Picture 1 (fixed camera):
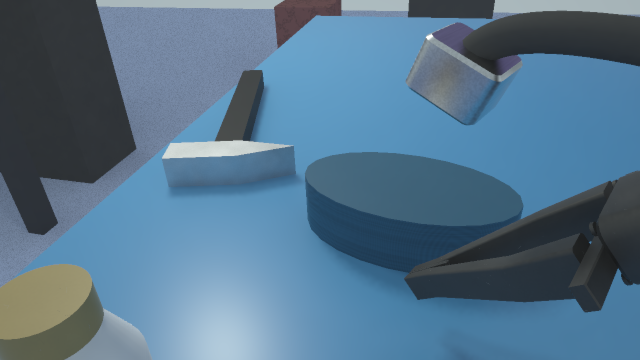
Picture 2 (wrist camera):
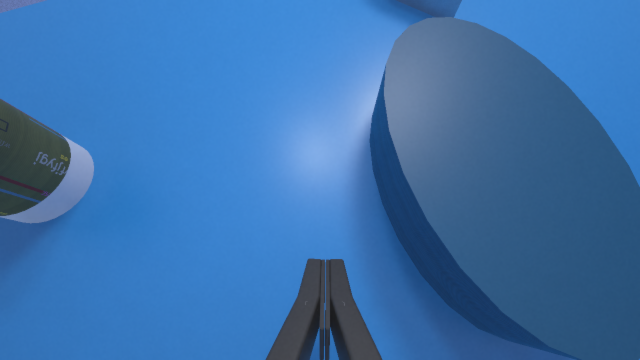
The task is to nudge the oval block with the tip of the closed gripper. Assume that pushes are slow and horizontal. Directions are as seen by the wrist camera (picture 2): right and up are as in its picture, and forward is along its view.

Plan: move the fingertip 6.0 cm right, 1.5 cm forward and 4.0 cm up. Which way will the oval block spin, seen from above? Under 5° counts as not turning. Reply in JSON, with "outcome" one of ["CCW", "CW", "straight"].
{"outcome": "straight"}

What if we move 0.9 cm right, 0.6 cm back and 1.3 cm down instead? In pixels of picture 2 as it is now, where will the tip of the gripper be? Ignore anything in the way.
[351, 316]

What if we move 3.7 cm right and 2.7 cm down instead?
[425, 348]

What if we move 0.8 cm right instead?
[346, 273]
